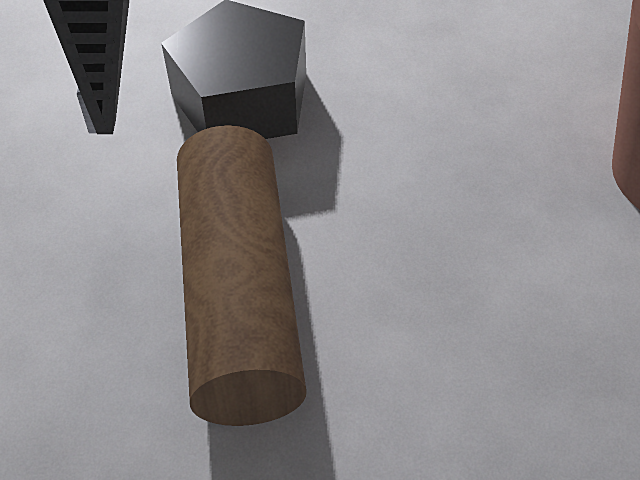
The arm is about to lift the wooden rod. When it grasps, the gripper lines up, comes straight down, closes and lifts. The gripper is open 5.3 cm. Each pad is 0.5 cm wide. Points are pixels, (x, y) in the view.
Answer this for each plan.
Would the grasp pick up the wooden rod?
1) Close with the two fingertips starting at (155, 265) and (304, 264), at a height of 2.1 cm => Yes.
